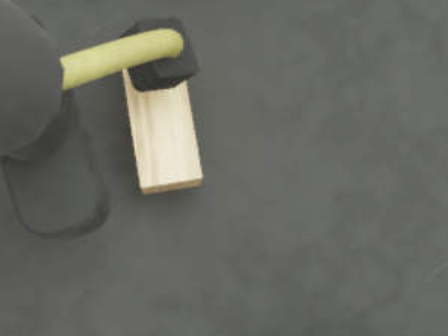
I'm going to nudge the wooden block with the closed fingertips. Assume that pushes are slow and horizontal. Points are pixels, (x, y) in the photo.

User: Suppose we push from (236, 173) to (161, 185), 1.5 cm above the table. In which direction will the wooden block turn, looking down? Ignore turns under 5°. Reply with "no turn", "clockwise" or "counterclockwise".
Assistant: clockwise
